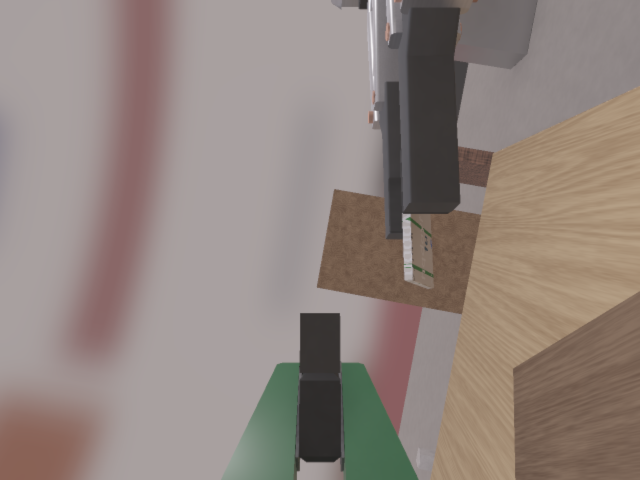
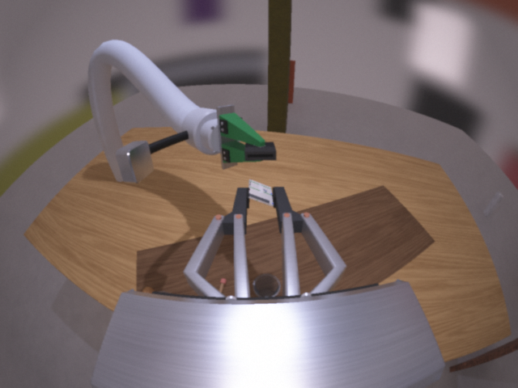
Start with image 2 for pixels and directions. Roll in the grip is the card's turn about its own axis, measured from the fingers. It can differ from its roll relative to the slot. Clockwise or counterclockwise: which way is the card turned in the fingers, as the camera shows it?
clockwise
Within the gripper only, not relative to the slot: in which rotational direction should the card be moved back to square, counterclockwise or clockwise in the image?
Counterclockwise
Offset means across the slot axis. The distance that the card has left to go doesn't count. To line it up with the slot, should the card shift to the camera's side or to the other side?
the camera's side
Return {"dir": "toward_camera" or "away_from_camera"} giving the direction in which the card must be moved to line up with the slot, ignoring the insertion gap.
{"dir": "toward_camera"}
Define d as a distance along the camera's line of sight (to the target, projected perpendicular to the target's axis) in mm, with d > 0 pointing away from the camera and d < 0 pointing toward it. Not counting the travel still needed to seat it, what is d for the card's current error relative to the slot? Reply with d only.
27.2
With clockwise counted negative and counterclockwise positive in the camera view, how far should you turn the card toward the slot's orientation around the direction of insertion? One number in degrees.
+25°
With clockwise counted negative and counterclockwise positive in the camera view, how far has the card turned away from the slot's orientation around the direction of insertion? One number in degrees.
-25°
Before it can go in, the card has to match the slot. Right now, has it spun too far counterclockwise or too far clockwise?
clockwise
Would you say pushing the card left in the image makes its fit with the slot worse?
Yes
